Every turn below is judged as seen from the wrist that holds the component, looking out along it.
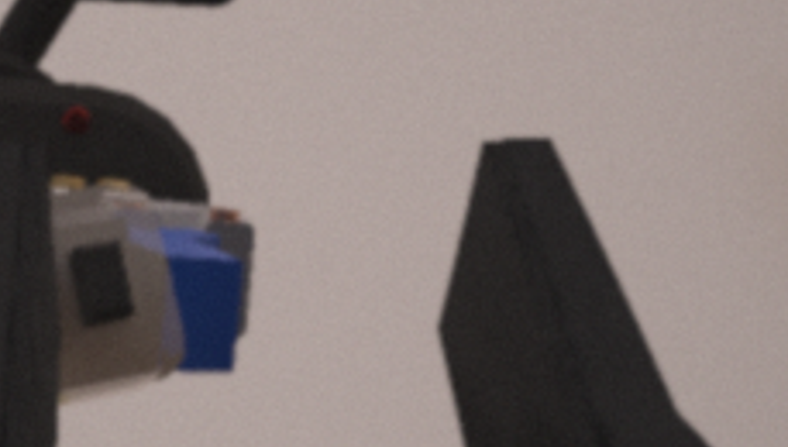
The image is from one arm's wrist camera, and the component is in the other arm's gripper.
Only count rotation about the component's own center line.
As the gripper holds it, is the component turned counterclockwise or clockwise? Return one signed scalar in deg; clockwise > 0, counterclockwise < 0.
+12.1

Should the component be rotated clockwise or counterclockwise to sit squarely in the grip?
Counterclockwise
